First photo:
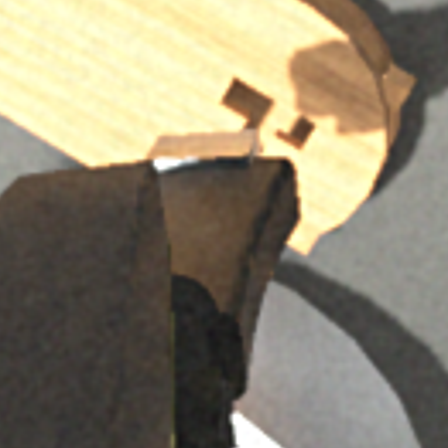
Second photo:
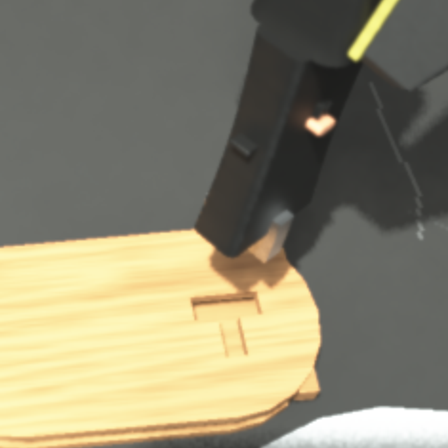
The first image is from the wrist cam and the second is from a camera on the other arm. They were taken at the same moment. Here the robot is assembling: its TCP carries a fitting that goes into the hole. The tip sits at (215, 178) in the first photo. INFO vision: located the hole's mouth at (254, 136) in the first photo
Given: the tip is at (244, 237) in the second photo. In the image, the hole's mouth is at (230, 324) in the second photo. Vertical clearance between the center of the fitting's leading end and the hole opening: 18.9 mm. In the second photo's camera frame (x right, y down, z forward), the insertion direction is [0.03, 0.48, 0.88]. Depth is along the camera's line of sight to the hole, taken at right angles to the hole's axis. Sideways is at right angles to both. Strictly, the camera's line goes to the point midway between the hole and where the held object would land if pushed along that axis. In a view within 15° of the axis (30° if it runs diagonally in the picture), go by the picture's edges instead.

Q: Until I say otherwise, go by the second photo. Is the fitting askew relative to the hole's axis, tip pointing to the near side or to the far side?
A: Near side
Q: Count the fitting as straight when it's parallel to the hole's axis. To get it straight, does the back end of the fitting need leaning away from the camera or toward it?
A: Toward the camera
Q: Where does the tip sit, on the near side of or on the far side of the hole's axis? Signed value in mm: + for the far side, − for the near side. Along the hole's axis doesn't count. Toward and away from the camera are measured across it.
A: +4
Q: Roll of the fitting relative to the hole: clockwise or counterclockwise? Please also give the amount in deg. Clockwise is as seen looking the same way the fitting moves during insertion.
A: Counterclockwise, 35°
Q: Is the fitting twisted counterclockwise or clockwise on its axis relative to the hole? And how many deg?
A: Counterclockwise, 35°
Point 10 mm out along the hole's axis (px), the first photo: (226, 177)
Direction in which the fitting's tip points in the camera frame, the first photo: [0.22, -0.33, 0.92]
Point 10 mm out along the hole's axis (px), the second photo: (243, 296)
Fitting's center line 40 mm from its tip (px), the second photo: (324, 19)
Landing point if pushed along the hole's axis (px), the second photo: (220, 295)
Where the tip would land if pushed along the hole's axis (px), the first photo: (270, 98)
